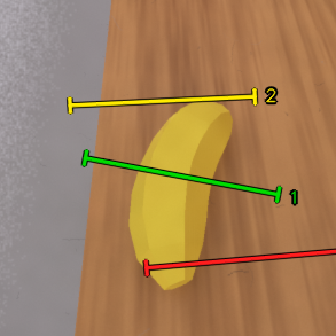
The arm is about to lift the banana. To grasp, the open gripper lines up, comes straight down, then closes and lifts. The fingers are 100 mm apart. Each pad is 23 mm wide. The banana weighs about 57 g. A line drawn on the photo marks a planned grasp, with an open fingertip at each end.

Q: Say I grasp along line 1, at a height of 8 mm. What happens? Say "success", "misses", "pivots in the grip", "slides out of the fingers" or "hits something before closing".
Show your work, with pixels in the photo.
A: Open fingertips: (85, 158) and (278, 194)
Way in: clear.
The fingers overlap it by 23 mm from their tips.
Width at the pads: 36 mm
Once gripped, the pads press on it about 5° from head-on.
Weight: about 57 g
Center of mass: (181, 174), 4 mm horizontally from the middle of where it's gripped
The pads can hold that.
Answer: success
